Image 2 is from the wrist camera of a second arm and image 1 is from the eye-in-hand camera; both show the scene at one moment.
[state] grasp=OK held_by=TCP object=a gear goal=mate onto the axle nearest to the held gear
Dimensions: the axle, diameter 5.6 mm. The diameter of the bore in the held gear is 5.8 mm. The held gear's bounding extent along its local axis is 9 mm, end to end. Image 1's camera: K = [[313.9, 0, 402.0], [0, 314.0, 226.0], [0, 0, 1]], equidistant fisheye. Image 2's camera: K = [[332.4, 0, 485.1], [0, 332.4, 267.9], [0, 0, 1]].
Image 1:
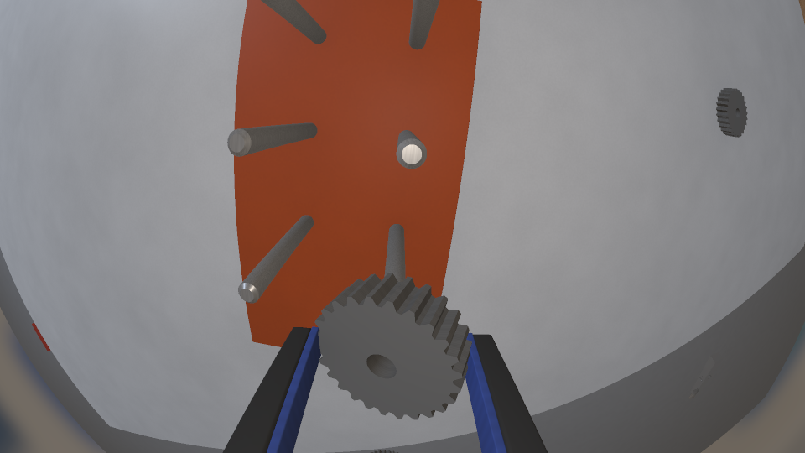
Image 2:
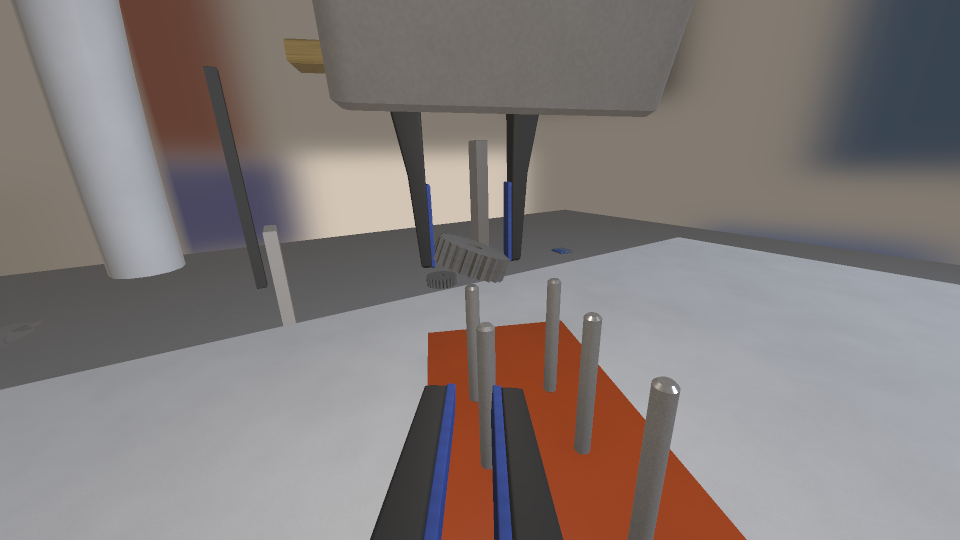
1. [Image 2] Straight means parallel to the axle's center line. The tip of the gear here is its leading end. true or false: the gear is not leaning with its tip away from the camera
true
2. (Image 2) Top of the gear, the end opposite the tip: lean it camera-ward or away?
Camera-ward
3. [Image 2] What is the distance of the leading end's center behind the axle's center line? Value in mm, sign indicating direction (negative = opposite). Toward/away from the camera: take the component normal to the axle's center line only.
0.5
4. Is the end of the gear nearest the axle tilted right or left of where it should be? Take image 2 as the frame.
left
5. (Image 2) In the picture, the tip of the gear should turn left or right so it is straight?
right
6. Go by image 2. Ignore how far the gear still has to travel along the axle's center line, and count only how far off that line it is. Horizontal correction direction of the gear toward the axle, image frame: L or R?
R
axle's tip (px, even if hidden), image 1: (393,314)
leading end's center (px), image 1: (399,338)
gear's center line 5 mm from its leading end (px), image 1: (389,354)
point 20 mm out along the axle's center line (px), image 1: (391,382)
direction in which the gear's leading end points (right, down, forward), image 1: [0.36, -0.29, 0.88]
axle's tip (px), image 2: (471,285)
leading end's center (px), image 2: (467,267)
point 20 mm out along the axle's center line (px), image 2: (469,235)
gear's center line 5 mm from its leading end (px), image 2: (471,255)
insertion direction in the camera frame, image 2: [0.02, 0.95, 0.30]
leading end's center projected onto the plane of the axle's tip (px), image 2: (468,285)
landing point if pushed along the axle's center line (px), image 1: (399,317)
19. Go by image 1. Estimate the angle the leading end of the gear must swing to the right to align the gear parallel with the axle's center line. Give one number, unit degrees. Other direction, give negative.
-21
